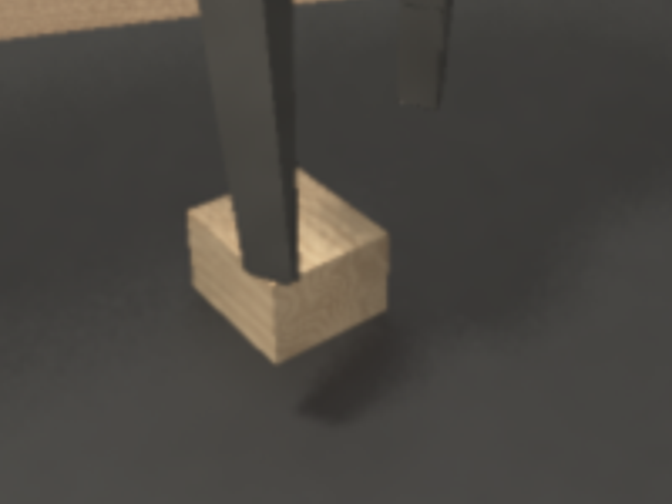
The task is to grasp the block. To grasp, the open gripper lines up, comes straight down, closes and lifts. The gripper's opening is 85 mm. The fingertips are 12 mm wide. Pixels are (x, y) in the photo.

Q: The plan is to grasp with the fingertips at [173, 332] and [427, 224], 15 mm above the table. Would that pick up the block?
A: Yes.
